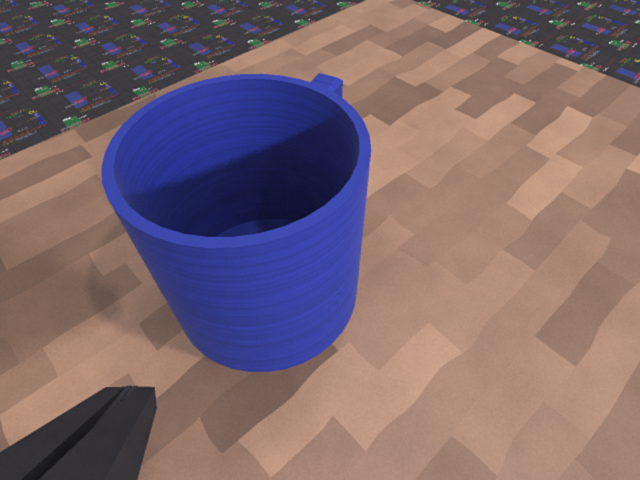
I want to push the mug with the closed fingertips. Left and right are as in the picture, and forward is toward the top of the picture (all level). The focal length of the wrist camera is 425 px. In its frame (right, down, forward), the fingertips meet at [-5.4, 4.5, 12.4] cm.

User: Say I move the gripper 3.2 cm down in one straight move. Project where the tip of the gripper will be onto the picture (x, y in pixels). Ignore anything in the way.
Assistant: [166, 425]

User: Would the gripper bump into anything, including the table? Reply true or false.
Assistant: false

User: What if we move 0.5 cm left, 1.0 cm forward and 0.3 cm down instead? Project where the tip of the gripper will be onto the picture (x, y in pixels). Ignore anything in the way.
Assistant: [129, 365]

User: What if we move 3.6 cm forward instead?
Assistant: [163, 290]

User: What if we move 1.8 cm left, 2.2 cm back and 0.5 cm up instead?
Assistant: [31, 475]
